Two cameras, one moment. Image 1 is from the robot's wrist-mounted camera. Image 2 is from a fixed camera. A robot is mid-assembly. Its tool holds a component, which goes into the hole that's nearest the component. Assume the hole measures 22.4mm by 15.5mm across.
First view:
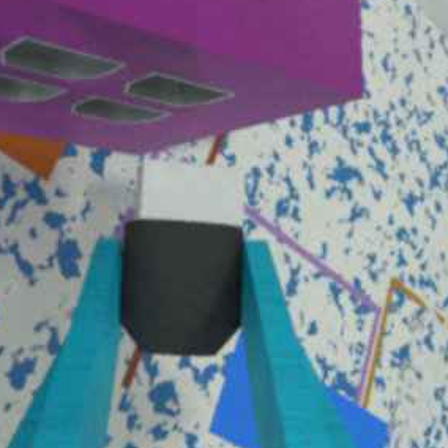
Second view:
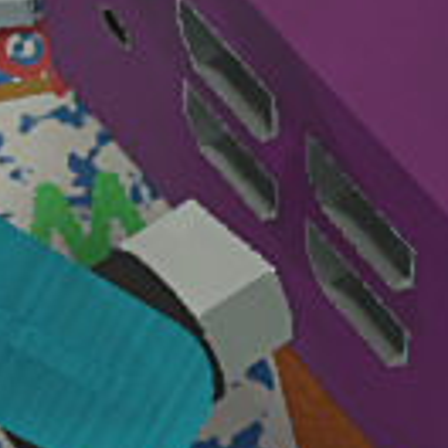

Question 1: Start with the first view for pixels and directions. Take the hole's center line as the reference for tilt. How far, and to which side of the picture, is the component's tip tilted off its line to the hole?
1.7° to the right

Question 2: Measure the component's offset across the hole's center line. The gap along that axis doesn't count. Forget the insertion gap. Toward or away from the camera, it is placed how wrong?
Too much toward the camera

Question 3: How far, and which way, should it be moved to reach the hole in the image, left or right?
3 mm left

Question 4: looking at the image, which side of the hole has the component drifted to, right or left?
right
